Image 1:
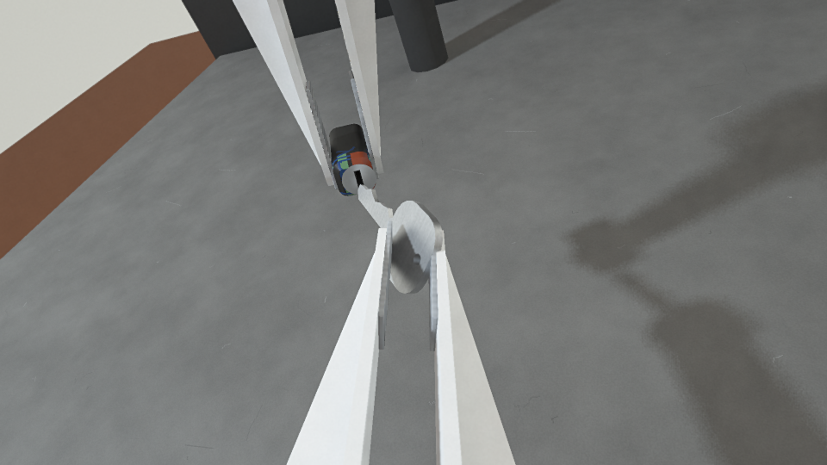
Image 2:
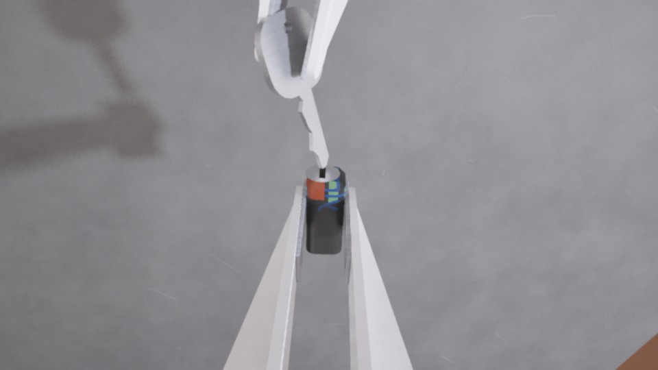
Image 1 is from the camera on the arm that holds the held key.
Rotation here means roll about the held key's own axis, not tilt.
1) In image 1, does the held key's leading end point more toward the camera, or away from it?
away
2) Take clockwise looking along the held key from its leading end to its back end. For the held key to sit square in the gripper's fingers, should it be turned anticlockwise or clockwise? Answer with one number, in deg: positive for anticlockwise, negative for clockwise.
-23.6
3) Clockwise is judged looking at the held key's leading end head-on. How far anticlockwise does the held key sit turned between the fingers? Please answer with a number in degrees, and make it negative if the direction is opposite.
23.6
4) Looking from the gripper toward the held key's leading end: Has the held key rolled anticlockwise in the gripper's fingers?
no
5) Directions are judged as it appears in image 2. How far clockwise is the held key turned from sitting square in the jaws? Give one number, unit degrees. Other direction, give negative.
23.6
